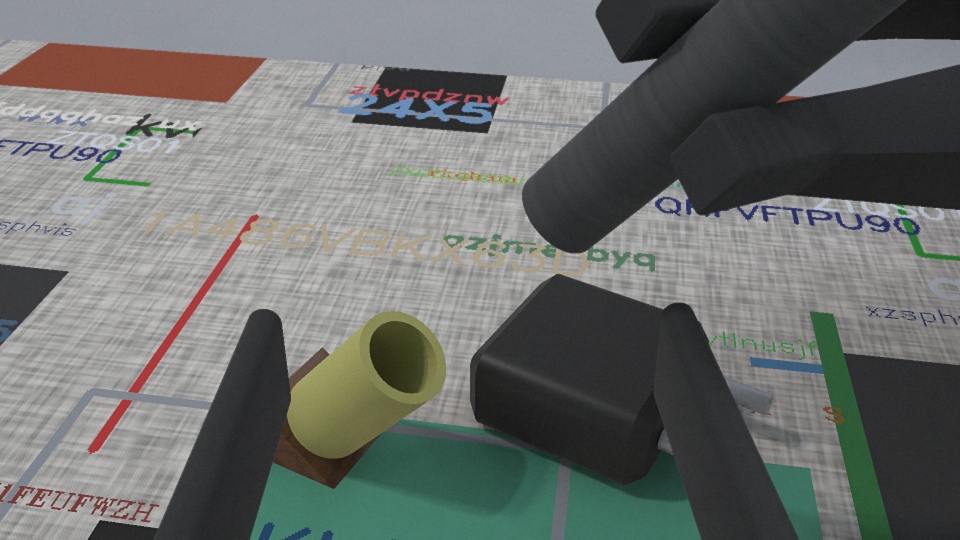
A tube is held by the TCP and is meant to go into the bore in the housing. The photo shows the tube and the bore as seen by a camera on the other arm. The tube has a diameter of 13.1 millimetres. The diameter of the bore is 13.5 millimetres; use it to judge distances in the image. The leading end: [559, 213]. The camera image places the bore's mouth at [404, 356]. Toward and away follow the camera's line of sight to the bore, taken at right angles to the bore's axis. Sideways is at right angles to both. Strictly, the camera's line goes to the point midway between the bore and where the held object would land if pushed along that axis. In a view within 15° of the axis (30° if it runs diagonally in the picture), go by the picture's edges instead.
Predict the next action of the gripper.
Shift the tube 2.5 mm down in the image and 3.2 mm closer to the camera. Then push it straight in.

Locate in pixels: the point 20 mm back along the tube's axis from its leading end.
[656, 130]

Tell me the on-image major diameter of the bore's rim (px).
78

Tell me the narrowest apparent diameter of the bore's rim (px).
60

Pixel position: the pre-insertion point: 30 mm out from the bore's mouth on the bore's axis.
[507, 276]

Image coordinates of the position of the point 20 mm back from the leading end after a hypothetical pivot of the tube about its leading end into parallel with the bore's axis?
[658, 134]

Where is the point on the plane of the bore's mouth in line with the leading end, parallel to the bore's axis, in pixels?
[406, 336]

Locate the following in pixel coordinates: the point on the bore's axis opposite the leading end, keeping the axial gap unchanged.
[559, 236]
